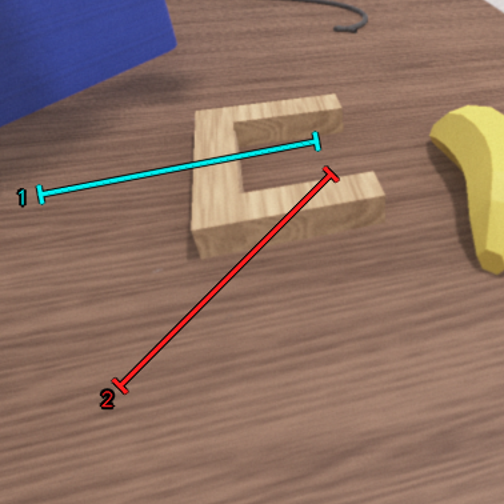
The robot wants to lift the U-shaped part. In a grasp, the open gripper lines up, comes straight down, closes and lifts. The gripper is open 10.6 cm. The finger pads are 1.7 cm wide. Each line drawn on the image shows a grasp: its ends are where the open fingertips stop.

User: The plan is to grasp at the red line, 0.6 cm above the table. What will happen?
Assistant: It's held firmly, and lifts cleanly.
